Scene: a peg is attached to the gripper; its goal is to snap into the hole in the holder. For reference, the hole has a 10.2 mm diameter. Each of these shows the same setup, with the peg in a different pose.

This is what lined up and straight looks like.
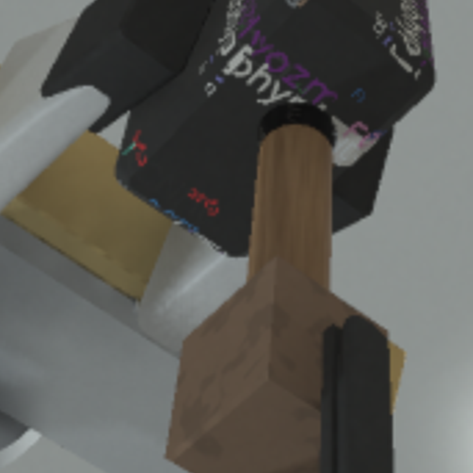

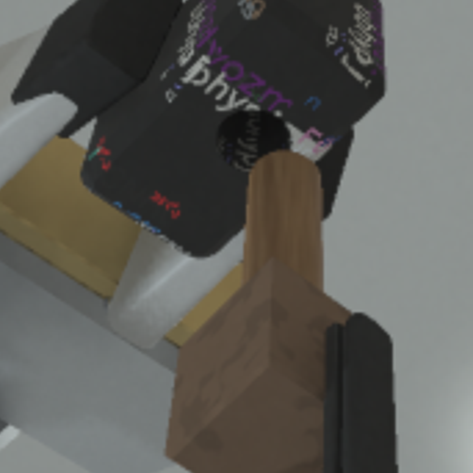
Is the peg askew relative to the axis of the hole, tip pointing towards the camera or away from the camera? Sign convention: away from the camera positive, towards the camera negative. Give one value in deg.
6

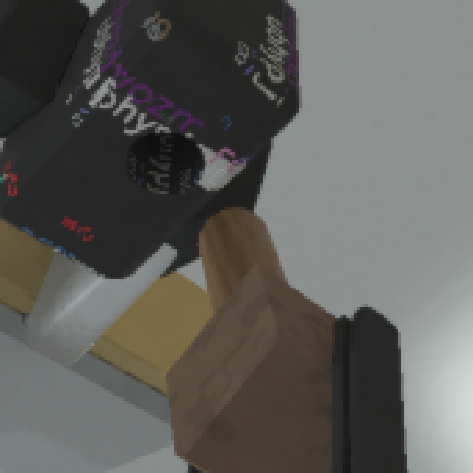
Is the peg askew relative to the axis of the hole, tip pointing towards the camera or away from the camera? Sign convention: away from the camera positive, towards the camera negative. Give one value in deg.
20

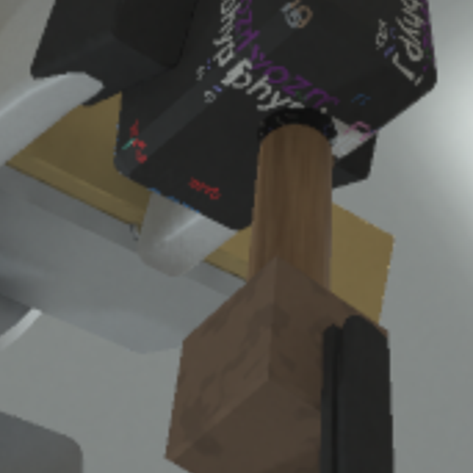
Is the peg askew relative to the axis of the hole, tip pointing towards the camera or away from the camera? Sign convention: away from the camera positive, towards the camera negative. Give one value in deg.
14

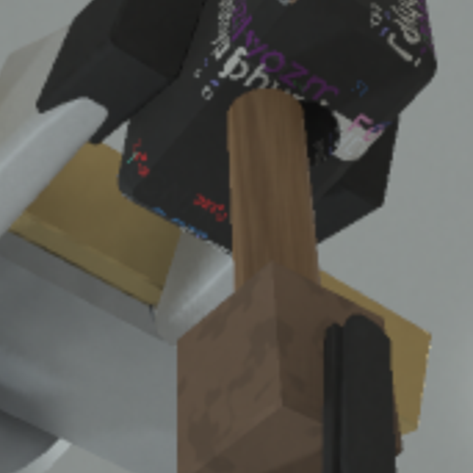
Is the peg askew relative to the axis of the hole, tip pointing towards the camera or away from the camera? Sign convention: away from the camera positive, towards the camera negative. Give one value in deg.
-8

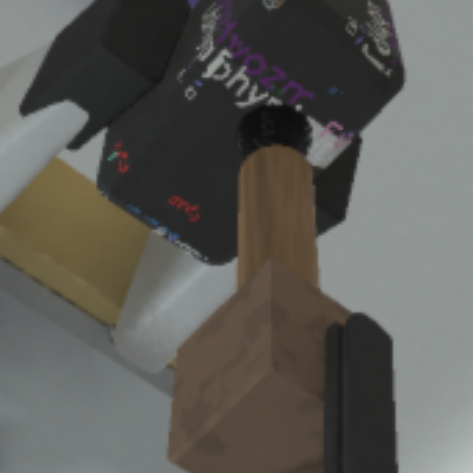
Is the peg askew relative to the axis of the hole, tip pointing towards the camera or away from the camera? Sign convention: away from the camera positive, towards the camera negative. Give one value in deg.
0

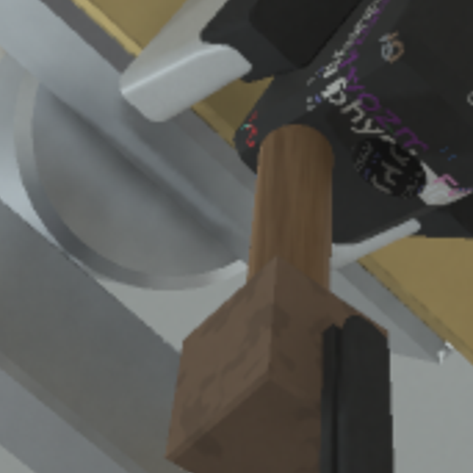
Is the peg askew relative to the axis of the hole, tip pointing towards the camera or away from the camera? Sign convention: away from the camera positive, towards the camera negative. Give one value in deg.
23

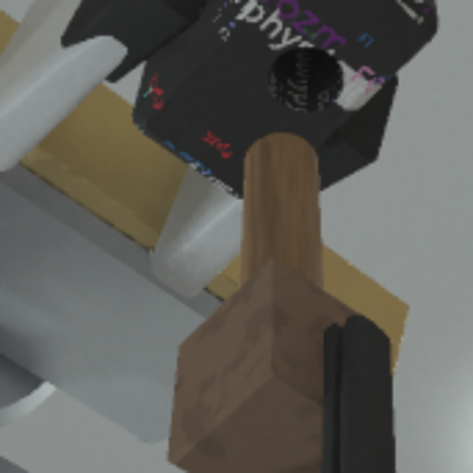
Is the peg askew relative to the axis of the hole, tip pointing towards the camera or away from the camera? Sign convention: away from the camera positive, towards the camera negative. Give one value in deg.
2
